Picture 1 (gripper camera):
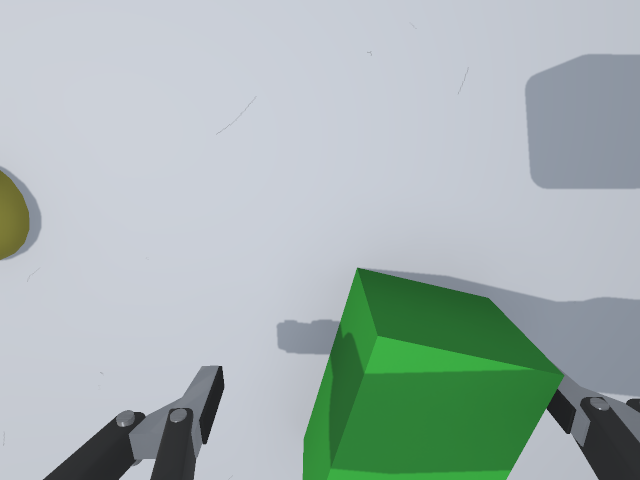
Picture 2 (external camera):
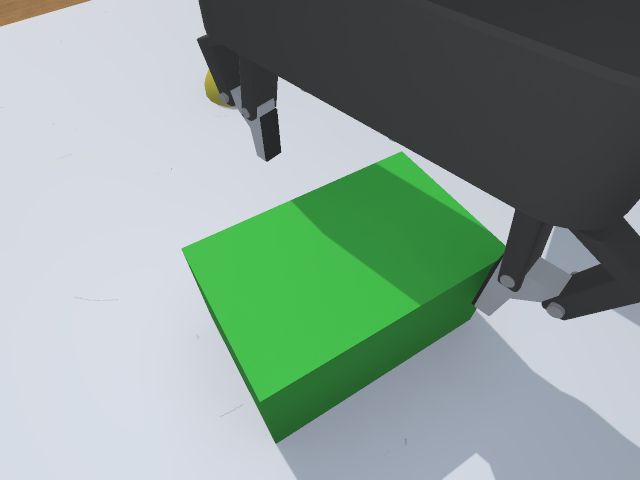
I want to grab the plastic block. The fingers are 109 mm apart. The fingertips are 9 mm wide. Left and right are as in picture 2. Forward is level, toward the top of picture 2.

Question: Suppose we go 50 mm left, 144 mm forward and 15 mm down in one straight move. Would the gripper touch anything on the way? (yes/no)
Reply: yes
